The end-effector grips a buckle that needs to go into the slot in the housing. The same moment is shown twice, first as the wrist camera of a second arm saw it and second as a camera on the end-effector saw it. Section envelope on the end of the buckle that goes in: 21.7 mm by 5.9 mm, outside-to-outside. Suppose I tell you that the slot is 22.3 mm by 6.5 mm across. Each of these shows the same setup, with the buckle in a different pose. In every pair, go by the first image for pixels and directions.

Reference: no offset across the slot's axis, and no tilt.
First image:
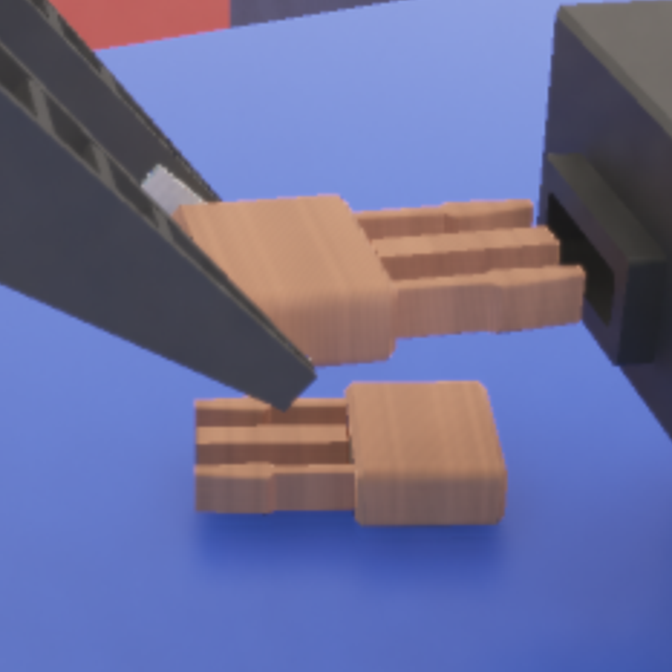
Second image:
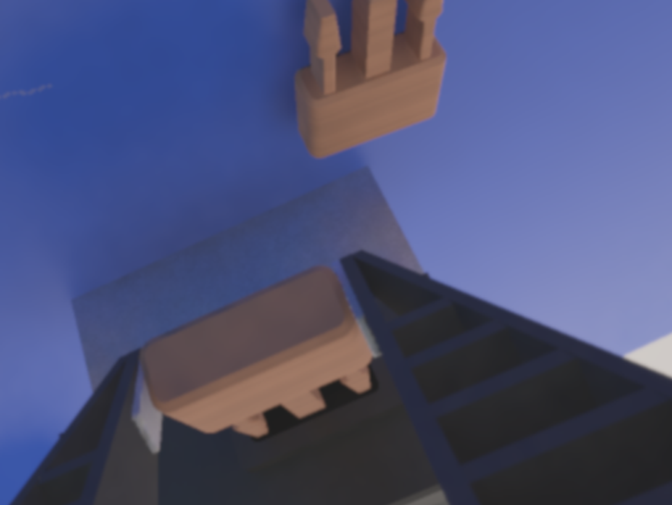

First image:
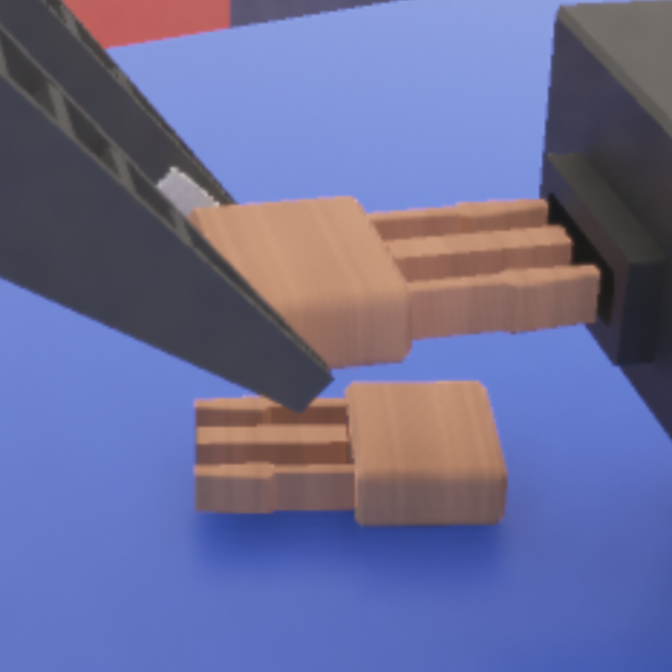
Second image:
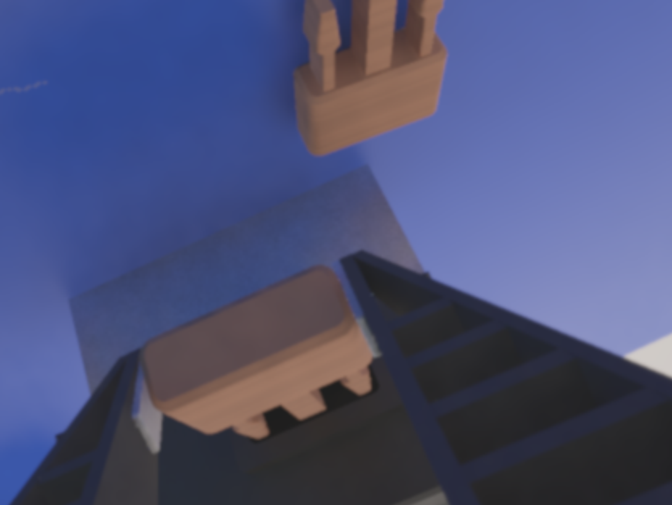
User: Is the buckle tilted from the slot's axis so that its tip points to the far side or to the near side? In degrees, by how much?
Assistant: 0 deg

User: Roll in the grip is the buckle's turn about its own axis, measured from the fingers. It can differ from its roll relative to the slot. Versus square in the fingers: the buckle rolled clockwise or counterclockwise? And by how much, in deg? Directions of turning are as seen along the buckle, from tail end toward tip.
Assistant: 0 deg

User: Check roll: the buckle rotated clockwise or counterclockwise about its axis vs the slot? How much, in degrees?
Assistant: 0 deg

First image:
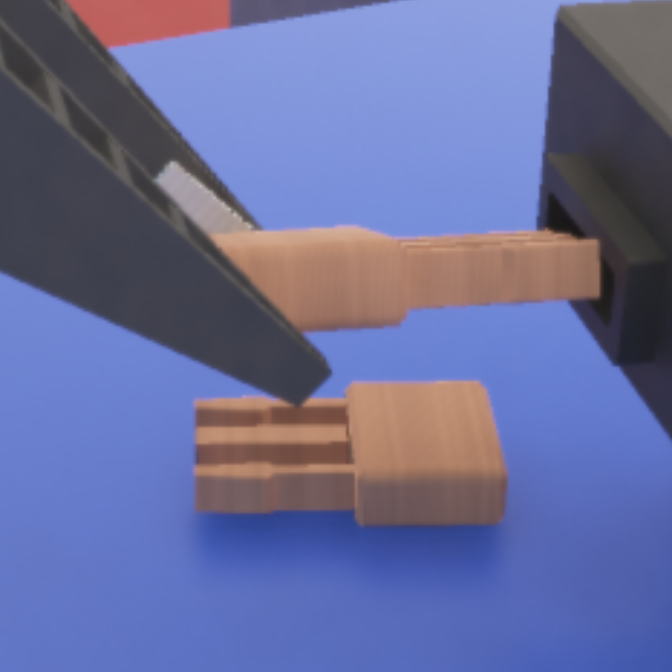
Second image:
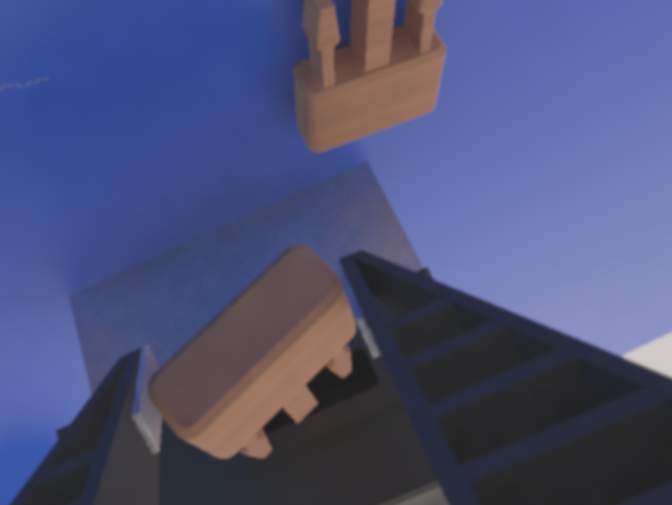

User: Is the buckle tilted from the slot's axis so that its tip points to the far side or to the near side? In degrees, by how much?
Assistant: Near side, 3 deg

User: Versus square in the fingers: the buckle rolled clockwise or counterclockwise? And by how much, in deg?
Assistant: Counterclockwise, 21 deg

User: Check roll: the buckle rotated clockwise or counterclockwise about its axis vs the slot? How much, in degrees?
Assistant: Counterclockwise, 21 deg

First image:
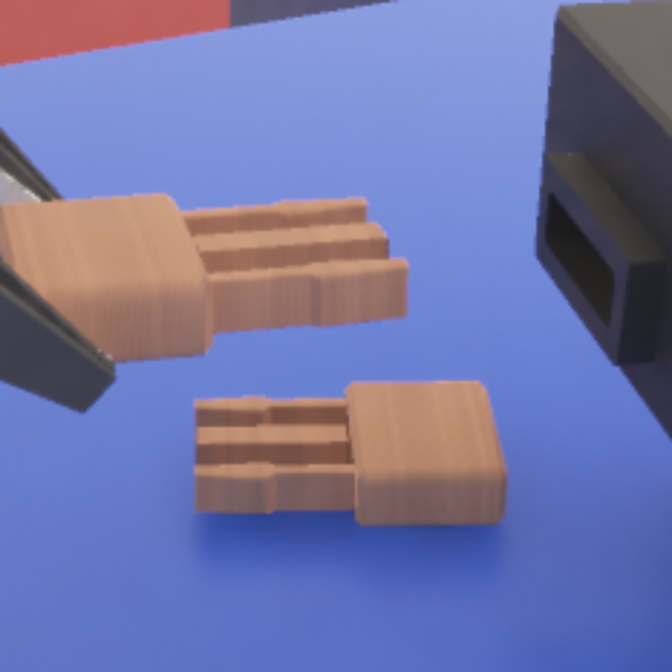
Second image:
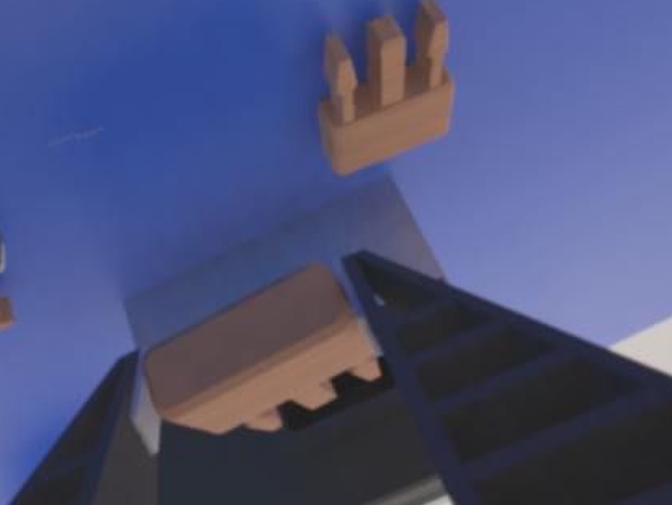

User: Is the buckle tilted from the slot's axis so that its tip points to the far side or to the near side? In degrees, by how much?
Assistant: 0 deg

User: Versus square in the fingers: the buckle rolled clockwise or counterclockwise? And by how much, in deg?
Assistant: Counterclockwise, 3 deg

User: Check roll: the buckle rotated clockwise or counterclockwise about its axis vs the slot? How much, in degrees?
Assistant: Counterclockwise, 3 deg

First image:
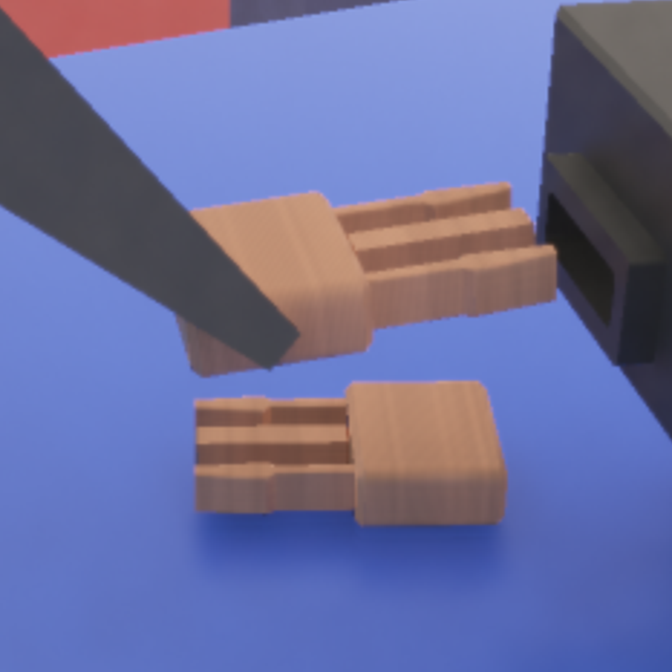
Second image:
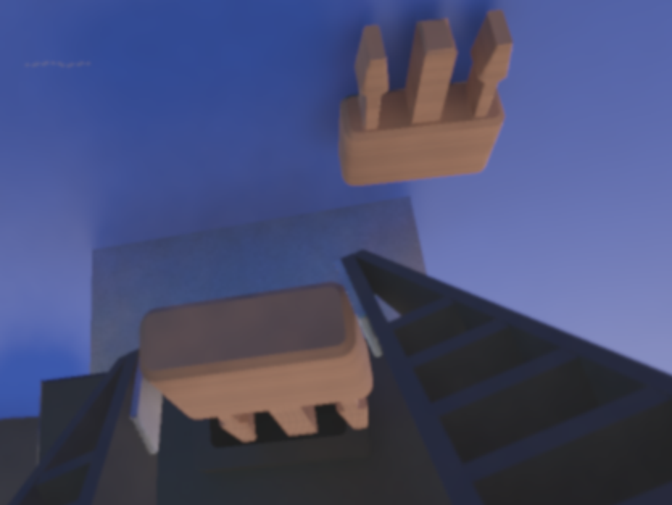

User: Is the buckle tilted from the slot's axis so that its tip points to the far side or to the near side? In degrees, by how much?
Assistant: Near side, 4 deg

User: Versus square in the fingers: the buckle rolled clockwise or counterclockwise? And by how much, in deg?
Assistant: Clockwise, 15 deg

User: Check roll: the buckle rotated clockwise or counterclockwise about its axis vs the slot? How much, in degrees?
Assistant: Counterclockwise, 1 deg

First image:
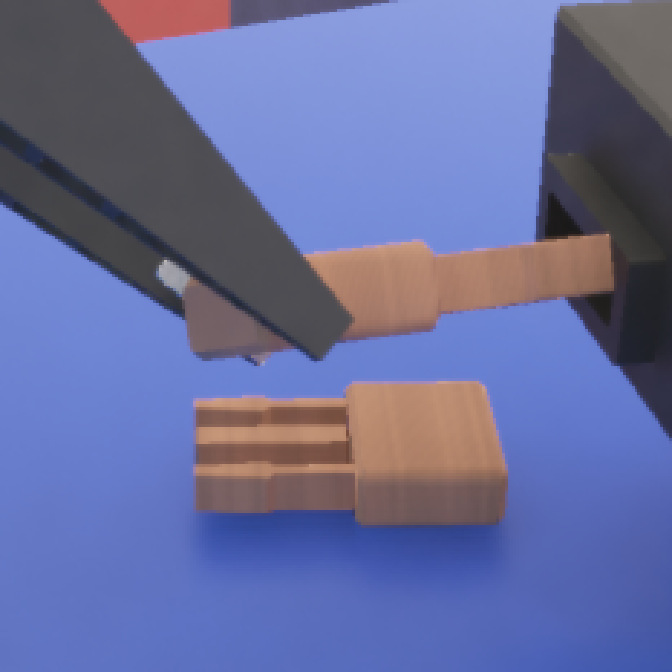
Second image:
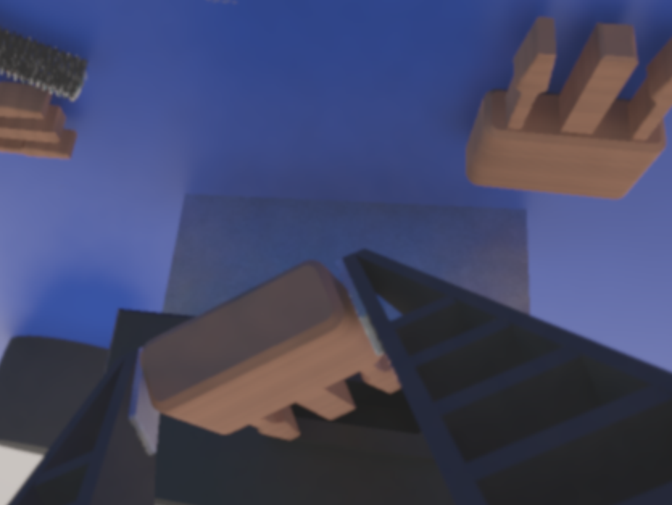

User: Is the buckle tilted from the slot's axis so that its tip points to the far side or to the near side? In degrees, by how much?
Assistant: Far side, 8 deg

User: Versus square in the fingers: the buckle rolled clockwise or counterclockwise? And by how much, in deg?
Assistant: 0 deg

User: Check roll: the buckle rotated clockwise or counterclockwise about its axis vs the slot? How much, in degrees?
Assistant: Counterclockwise, 29 deg
